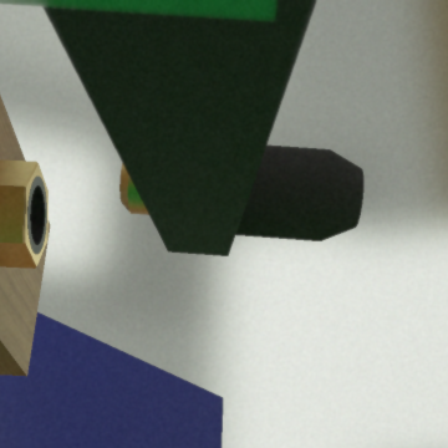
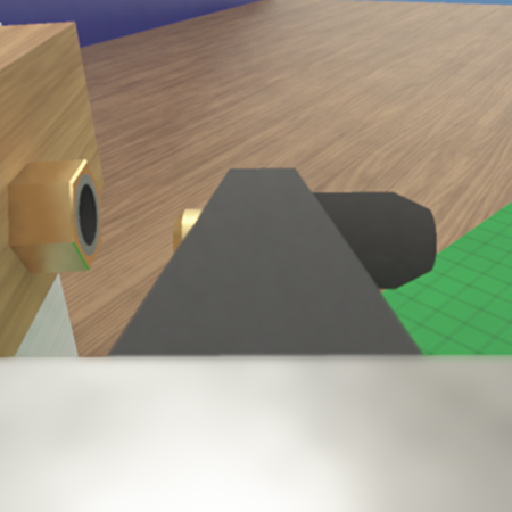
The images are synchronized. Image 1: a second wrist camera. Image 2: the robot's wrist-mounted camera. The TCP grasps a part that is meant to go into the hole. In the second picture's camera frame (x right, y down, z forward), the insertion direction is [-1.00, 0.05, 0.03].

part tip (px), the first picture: [123, 181]
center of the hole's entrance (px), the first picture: [37, 215]
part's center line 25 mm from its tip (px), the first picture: [239, 189]
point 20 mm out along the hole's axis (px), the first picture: [122, 219]
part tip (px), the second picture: [176, 242]
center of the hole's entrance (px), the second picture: [88, 214]
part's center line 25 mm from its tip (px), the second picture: [301, 241]
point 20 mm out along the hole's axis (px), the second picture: [176, 210]
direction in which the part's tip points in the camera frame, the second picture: [-1.00, 0.01, 0.02]
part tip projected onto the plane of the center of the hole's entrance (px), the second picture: [69, 247]
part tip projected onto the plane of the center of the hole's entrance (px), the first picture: [23, 176]
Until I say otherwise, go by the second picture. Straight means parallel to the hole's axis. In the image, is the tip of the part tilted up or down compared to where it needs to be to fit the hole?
up
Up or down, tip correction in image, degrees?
Down 2°
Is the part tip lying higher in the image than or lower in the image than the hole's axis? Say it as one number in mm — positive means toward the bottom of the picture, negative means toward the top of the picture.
6.7
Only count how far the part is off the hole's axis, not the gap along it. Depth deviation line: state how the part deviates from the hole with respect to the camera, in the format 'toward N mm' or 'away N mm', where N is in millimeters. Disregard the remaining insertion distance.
toward 13.9 mm
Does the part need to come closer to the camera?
No.
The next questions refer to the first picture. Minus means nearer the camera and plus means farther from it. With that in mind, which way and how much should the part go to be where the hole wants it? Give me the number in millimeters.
+12.9 mm
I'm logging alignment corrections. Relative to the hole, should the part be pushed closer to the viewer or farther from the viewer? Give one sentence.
It should be pushed farther from the viewer.
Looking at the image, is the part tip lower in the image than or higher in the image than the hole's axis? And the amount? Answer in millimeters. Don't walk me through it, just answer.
8.4 mm higher
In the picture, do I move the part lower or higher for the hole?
Move it lower in the picture.
